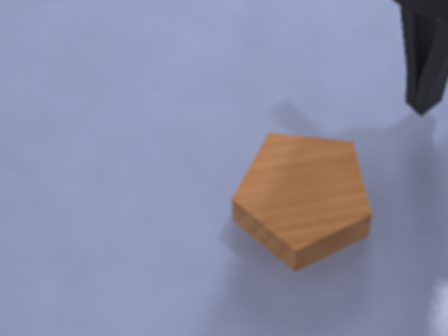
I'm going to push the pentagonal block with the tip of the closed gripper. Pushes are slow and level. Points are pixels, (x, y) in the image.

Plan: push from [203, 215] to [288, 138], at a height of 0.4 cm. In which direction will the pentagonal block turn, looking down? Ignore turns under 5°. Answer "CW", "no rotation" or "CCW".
CW
